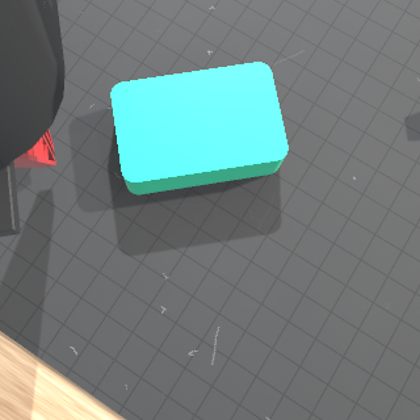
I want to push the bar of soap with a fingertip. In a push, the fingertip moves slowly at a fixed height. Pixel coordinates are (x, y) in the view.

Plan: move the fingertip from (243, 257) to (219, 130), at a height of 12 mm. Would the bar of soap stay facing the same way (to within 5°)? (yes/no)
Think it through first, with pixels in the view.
In the view, it goes mostly up.
The center of mass is at (197, 129).
The push's line passes right of the center of mass.
Pushing up, right of the center of mass, turns it counterclockwise.
Answer: no
